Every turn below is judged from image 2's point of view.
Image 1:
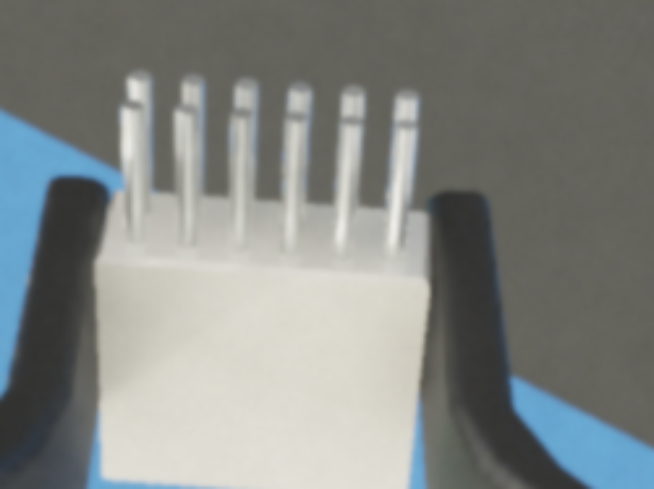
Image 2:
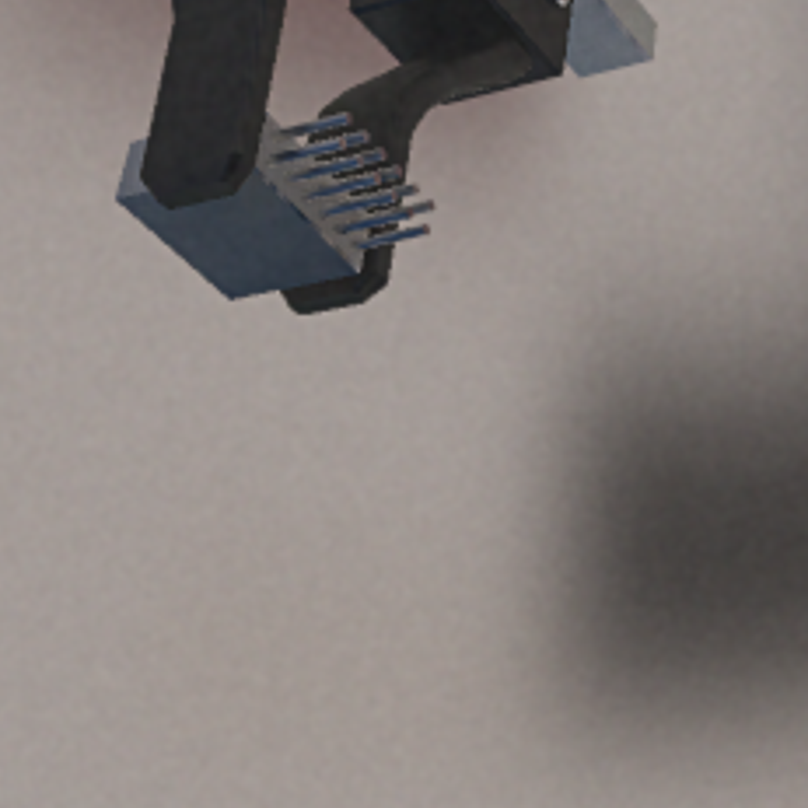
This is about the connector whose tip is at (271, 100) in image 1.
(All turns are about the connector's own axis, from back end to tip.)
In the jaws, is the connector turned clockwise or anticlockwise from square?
Clockwise

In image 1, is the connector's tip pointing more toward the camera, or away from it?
Toward
